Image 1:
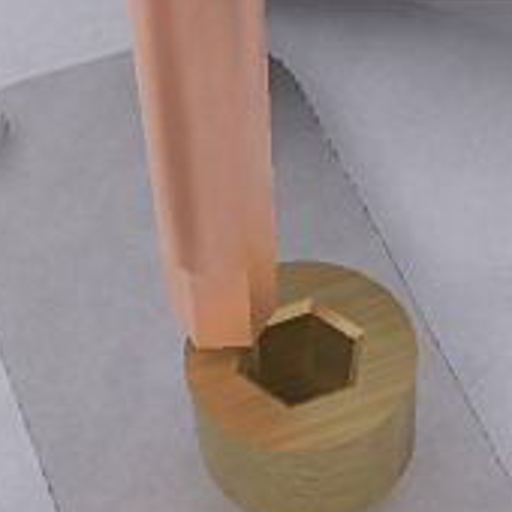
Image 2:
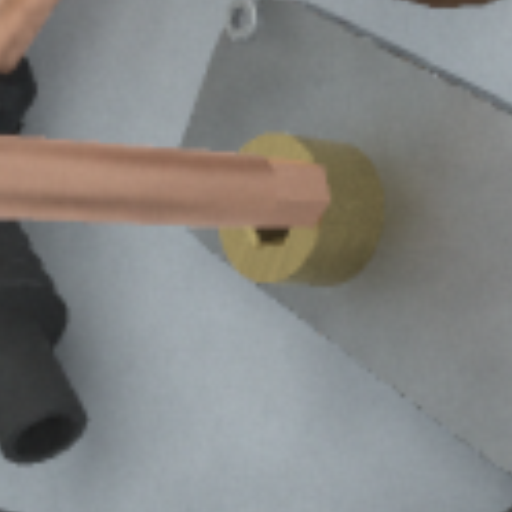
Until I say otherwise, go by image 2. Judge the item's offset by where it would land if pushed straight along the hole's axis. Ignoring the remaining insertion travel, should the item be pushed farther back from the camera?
Yes.
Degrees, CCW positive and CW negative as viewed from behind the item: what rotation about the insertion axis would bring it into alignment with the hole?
18°
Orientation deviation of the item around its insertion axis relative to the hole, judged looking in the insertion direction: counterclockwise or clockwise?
clockwise
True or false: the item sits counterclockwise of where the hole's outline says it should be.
False.
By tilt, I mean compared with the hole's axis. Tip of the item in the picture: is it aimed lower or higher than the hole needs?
higher
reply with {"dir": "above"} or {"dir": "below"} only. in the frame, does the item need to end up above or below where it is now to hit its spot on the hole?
{"dir": "below"}
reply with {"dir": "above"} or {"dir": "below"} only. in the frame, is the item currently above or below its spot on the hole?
{"dir": "above"}
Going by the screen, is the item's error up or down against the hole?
The error is up on the screen.
